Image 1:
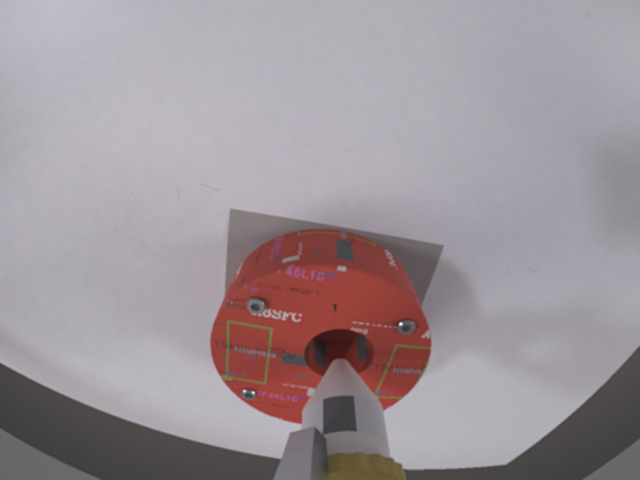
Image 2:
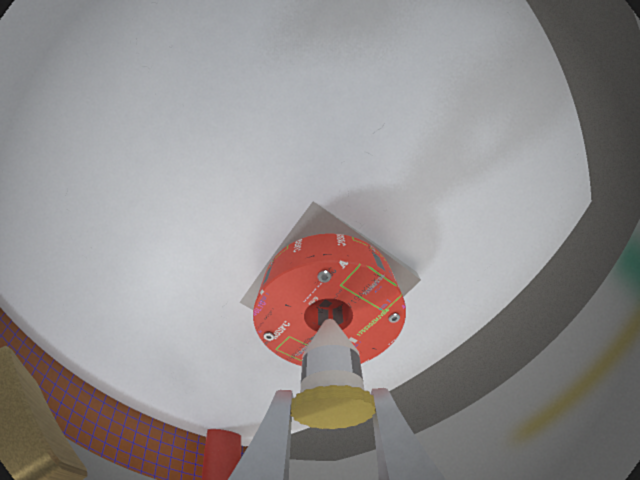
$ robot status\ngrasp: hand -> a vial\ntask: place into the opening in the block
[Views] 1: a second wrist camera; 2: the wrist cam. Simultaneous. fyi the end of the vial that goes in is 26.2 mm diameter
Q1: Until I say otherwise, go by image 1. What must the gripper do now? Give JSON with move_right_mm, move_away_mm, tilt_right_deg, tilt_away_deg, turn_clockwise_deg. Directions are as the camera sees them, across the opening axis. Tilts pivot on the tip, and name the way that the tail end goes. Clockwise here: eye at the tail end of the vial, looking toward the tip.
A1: {"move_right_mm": -0.1, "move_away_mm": -0.3, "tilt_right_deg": 0, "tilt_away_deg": 0, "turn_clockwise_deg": 0}
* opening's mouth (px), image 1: (339, 355)
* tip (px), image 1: (340, 364)
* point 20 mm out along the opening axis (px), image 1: (341, 395)
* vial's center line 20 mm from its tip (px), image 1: (342, 406)
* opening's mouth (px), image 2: (328, 317)
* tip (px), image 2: (329, 323)
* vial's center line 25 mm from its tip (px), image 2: (331, 361)
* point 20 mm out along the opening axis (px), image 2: (329, 345)
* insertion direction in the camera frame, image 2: [0.00, -0.43, 0.90]
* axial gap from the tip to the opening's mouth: 5 mm
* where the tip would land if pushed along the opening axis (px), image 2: (329, 317)
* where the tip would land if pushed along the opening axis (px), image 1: (339, 356)
